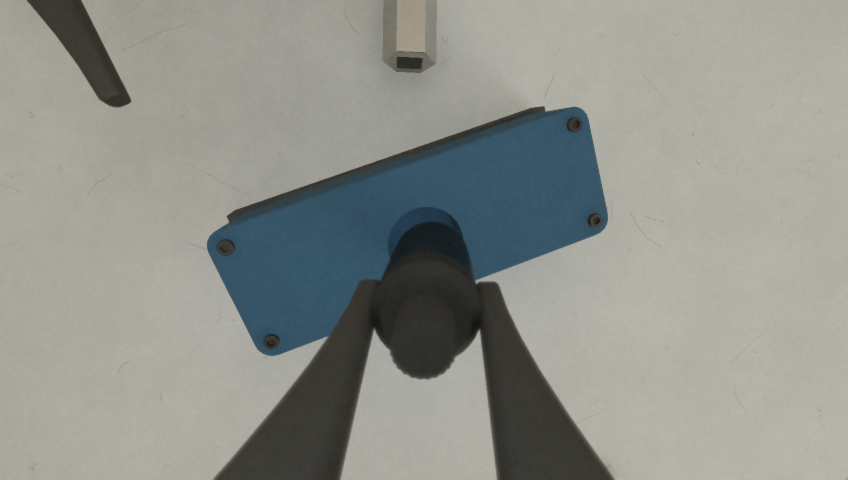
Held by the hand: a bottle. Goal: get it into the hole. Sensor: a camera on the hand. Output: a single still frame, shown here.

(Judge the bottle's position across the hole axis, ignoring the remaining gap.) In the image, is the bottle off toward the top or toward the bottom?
Bottom
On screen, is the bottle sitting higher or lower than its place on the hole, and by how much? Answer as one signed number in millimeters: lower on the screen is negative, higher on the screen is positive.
-1.0 mm
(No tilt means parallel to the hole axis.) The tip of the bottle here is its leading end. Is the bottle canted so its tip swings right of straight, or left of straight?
Right
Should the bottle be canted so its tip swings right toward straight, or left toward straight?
Left
